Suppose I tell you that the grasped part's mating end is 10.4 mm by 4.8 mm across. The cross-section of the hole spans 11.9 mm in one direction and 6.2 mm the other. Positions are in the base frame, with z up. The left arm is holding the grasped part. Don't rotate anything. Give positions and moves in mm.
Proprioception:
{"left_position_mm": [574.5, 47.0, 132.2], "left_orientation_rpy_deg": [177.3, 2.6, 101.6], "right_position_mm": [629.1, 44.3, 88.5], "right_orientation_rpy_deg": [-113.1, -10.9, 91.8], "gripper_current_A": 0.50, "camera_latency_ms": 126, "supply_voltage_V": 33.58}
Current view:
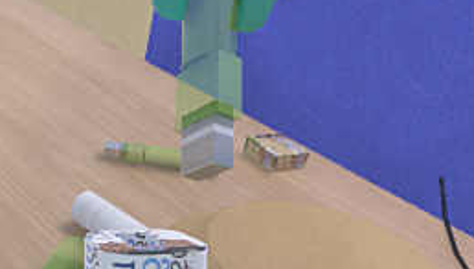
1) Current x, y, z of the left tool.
[574.5, 47.0, 132.2]
